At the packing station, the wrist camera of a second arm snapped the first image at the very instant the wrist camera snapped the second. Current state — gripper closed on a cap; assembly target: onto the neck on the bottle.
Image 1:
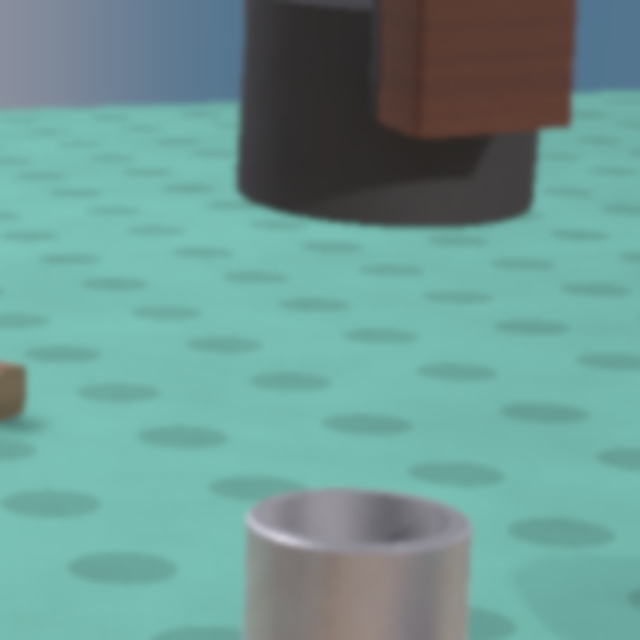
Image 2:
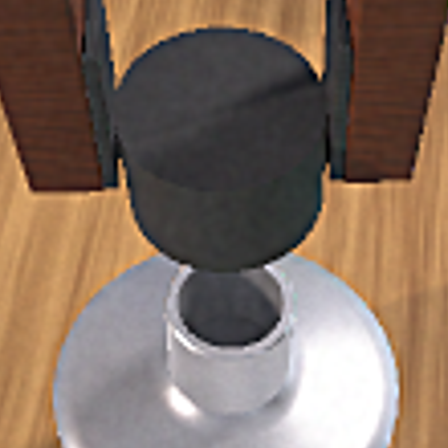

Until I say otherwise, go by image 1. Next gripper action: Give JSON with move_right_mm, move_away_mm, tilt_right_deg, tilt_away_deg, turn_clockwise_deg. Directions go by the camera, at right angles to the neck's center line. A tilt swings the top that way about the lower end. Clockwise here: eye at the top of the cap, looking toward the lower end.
{"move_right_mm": -0.8, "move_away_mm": 0.5, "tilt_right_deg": -2, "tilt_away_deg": 3, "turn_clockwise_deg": 0}
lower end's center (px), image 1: (382, 198)
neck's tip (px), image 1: (358, 516)
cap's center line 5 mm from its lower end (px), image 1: (387, 131)
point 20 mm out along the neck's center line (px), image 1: (368, 262)
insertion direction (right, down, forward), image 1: [0.00, 0.97, 0.22]
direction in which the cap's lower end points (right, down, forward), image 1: [-0.02, 0.96, 0.28]
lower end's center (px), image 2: (227, 192)
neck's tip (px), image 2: (230, 302)
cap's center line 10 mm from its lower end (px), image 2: (223, 137)
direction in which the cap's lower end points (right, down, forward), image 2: [-0.06, 0.52, 0.85]
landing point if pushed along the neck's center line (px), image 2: (225, 306)
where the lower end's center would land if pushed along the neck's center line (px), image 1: (369, 519)
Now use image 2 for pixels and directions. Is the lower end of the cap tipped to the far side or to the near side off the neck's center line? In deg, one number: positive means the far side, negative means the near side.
1
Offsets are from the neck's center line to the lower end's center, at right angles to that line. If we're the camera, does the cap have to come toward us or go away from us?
away from us
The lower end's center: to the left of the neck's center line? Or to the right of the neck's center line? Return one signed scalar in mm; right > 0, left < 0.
-0.7
